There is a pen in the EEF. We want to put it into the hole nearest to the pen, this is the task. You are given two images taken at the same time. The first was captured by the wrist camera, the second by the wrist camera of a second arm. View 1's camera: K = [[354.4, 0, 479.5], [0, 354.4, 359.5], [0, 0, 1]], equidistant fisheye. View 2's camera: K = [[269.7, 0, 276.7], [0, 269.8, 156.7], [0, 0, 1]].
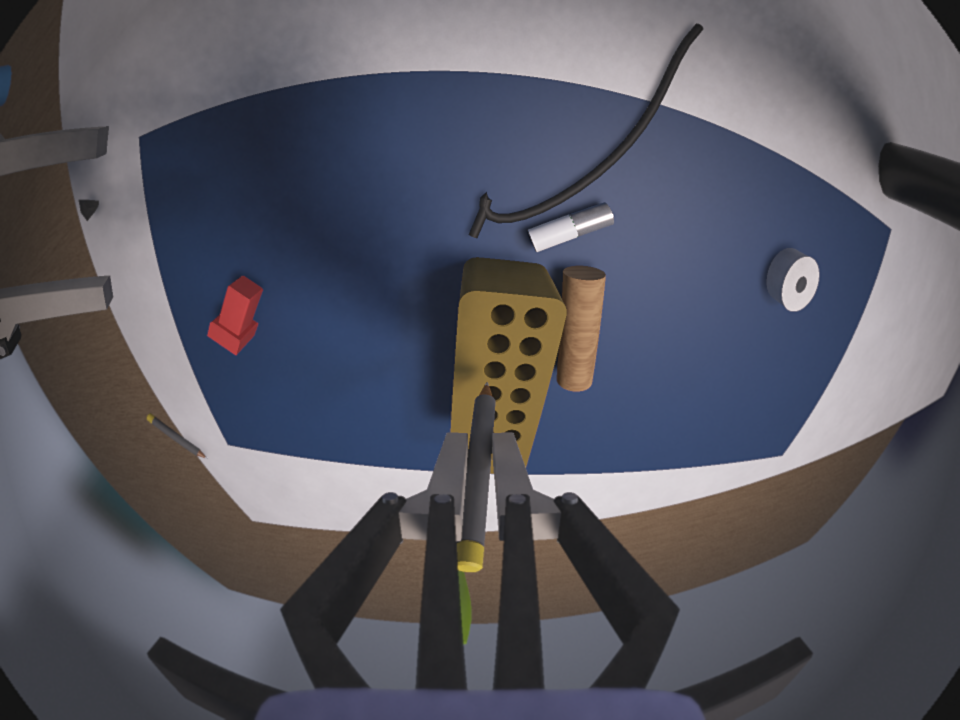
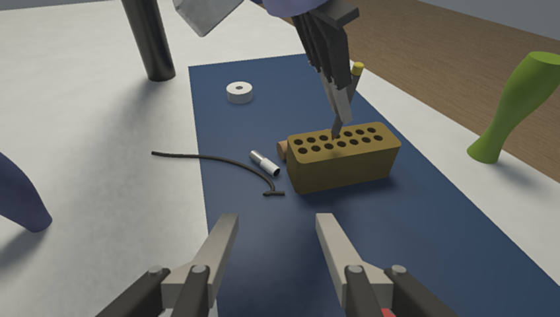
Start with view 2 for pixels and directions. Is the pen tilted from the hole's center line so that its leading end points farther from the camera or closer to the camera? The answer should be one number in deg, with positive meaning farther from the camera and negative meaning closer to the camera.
1
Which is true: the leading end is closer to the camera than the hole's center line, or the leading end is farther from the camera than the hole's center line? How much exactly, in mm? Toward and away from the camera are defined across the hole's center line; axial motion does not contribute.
4 mm closer
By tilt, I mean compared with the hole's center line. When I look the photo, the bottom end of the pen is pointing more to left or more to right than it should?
left
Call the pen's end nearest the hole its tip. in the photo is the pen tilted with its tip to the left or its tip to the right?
left
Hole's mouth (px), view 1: [494, 370]
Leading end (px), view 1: [487, 382]
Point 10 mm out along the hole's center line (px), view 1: [495, 382]
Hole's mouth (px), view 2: [329, 146]
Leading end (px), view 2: [331, 141]
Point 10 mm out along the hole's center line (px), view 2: [330, 139]
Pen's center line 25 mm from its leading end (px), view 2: [337, 124]
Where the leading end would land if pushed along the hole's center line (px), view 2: [330, 148]
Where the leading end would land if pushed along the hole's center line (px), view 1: [486, 370]
